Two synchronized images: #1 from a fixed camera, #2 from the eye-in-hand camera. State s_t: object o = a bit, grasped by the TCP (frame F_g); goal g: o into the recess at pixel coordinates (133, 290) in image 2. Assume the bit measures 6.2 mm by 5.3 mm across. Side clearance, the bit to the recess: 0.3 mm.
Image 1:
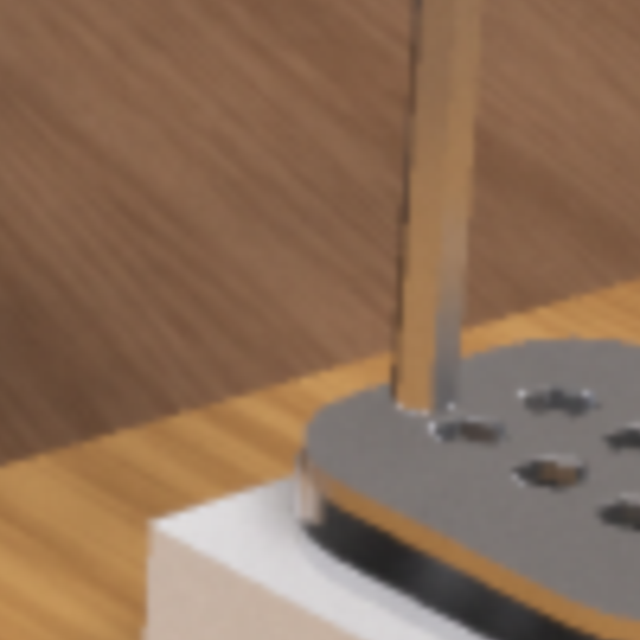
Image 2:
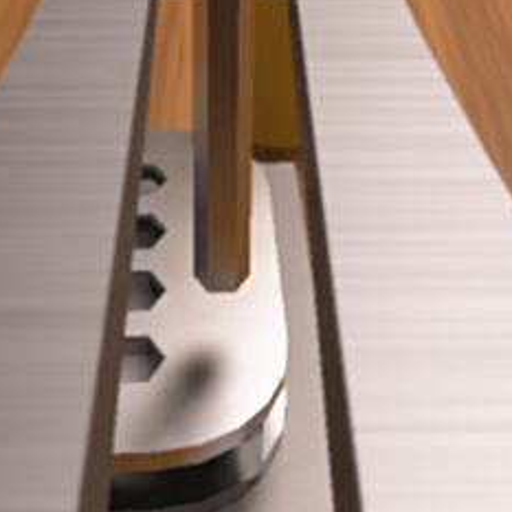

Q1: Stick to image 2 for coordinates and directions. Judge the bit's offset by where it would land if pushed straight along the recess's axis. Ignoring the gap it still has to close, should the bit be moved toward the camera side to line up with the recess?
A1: No

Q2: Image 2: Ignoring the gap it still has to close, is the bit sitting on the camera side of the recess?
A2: Yes

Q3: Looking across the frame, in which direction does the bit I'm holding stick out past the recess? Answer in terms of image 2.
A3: To the right.

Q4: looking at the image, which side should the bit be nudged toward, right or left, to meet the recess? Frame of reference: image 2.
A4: left

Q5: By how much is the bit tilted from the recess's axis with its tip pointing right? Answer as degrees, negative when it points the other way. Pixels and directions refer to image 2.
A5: 0

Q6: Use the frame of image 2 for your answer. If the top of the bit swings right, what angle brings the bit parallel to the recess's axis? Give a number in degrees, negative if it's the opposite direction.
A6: 0
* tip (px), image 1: (423, 402)
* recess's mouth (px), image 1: (550, 471)
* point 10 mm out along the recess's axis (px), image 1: (557, 366)
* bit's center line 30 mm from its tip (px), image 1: (442, 81)
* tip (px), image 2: (221, 278)
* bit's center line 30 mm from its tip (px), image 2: (223, 32)
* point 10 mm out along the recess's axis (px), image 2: (131, 217)
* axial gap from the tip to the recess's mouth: 7 mm
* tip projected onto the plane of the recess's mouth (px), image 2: (221, 328)
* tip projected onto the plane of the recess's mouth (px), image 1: (418, 473)
